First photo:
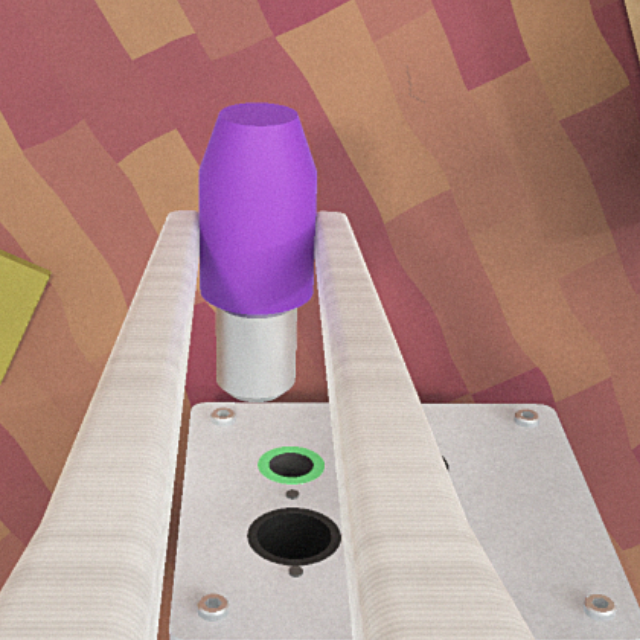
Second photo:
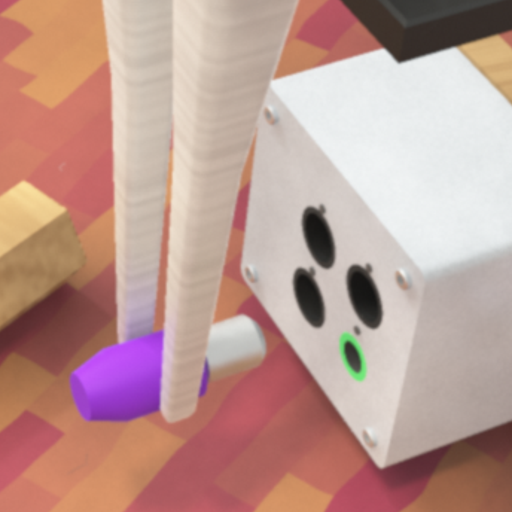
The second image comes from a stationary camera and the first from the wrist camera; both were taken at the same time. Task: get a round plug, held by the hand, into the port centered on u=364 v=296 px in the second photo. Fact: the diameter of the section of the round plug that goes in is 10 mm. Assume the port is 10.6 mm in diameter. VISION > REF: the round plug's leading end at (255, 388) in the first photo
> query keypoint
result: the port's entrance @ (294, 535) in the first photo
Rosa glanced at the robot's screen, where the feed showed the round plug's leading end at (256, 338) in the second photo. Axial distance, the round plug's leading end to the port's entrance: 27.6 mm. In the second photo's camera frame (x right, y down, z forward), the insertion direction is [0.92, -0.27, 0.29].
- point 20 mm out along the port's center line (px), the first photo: (297, 415)
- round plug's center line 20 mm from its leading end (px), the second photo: (160, 370)
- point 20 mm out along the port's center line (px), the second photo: (274, 326)
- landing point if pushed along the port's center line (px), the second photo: (383, 295)
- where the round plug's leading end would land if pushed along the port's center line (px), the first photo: (254, 562)
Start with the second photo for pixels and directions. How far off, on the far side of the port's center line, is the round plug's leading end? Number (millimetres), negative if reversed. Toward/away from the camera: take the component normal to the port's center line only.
-8
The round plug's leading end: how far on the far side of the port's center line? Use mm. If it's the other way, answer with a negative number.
-8
